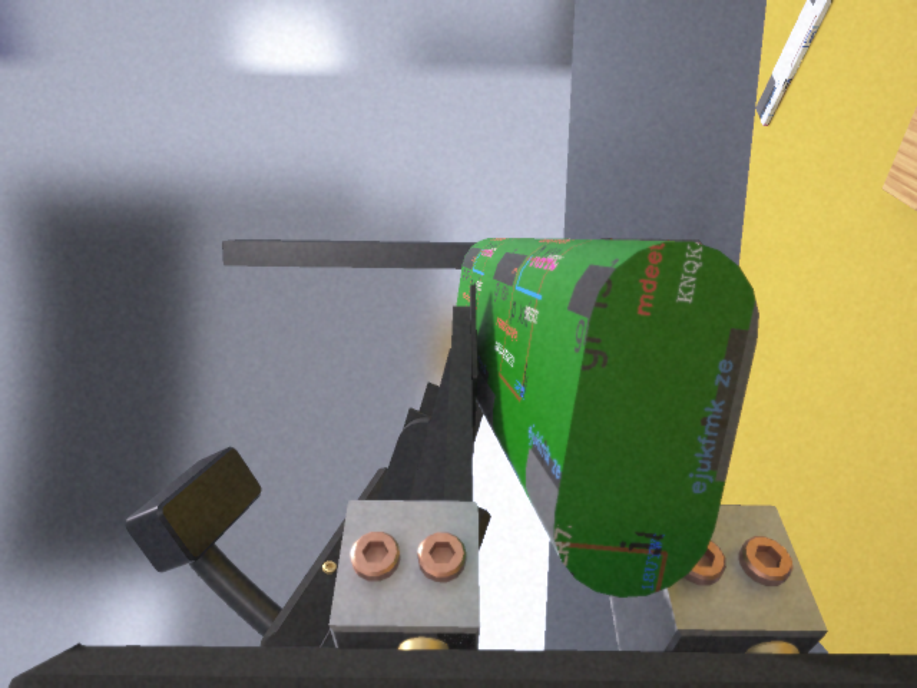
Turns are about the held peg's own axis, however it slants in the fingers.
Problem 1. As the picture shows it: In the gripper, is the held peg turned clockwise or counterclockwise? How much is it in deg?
Clockwise, 8 degrees
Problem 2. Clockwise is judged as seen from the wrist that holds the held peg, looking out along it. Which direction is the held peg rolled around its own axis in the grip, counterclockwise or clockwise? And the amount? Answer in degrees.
Clockwise, 8 degrees
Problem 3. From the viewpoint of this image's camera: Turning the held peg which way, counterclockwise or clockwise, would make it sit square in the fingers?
Counterclockwise
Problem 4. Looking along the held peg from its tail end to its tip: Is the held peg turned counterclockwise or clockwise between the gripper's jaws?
Clockwise
